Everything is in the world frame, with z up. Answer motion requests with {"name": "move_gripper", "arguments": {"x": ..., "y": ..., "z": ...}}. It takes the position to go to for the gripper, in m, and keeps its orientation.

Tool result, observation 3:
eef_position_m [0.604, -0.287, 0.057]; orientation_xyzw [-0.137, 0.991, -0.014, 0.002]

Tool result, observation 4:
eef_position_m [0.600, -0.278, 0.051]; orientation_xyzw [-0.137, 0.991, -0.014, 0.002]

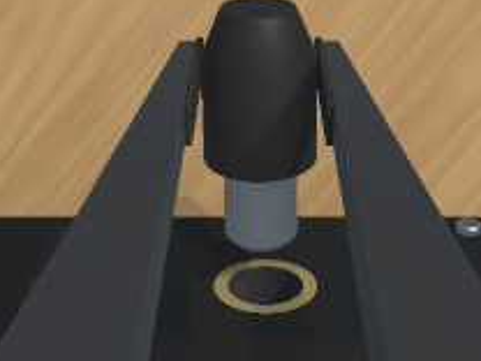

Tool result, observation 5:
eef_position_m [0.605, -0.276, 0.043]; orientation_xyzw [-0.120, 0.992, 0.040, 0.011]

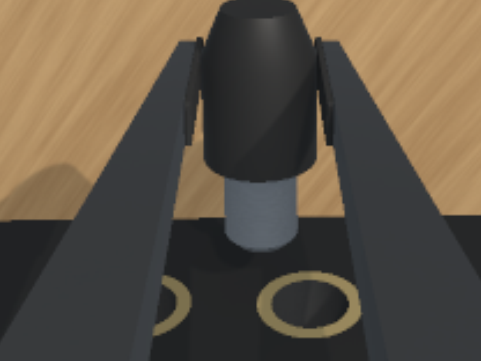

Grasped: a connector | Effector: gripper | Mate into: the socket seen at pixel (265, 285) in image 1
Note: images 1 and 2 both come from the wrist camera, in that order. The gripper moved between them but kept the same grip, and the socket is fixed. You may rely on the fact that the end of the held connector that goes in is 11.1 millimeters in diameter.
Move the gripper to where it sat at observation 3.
{"name": "move_gripper", "arguments": {"x": 0.604, "y": -0.287, "z": 0.057}}
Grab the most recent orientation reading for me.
[-0.120, 0.992, 0.040, 0.011]
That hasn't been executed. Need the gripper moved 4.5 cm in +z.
{"name": "move_gripper", "arguments": {"x": 0.605, "y": -0.276, "z": 0.088}}
